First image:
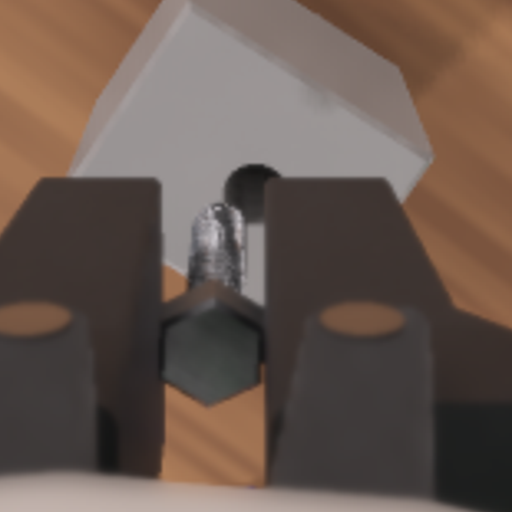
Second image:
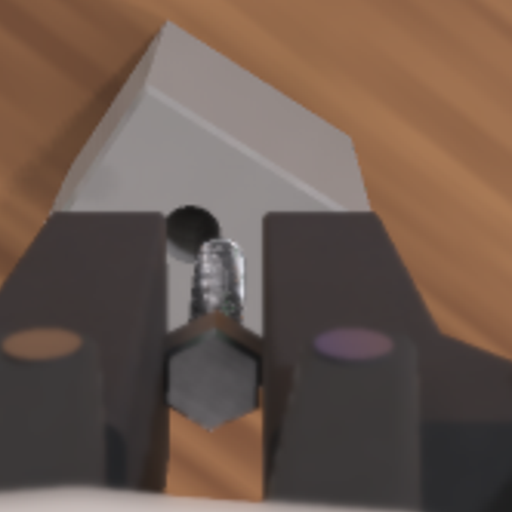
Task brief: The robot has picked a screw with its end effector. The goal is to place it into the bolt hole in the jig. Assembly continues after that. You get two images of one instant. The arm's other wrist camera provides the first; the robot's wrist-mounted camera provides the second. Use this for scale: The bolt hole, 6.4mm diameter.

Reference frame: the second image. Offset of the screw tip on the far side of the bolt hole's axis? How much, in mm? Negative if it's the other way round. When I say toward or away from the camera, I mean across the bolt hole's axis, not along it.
-0.5
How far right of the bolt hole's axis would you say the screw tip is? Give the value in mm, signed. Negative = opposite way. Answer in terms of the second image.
3.2
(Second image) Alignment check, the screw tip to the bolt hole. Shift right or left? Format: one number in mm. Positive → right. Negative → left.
-3.2
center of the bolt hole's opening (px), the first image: (255, 194)
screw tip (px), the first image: (219, 226)
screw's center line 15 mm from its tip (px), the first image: (215, 284)
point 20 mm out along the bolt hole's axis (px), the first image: (255, 264)
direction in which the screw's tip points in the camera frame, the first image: [0.00, -0.24, 0.97]
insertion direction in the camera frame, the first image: [0.00, -0.24, 0.97]
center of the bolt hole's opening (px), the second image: (190, 234)
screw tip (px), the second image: (220, 261)
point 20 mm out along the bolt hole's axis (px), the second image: (181, 300)
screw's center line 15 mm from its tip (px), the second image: (216, 315)
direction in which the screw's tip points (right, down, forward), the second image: [0.00, -0.24, 0.97]
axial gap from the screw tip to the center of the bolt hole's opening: 9.2 mm
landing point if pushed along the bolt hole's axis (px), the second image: (222, 232)
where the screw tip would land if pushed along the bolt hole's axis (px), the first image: (221, 196)
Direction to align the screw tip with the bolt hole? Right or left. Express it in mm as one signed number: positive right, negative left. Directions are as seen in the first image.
3.3
